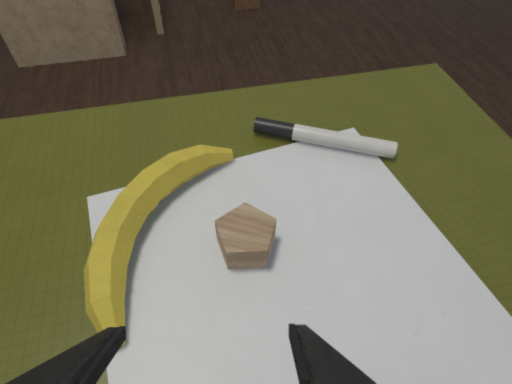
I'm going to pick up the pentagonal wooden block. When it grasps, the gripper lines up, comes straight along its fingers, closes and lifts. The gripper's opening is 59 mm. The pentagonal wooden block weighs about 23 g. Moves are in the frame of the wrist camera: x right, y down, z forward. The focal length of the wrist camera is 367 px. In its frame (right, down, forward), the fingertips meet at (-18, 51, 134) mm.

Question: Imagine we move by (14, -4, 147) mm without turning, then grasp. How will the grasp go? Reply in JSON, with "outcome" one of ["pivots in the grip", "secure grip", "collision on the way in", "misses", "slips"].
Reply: {"outcome": "secure grip"}

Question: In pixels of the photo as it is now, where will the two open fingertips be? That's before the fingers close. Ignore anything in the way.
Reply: (212, 252) and (289, 252)

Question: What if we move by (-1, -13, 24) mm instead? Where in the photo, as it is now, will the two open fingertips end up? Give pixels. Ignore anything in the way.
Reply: (142, 281) and (280, 279)

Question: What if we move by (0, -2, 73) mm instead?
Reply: (172, 278) and (276, 277)

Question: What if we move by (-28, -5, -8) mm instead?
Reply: (36, 327) and (209, 325)

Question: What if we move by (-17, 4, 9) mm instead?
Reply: (91, 332) and (243, 330)
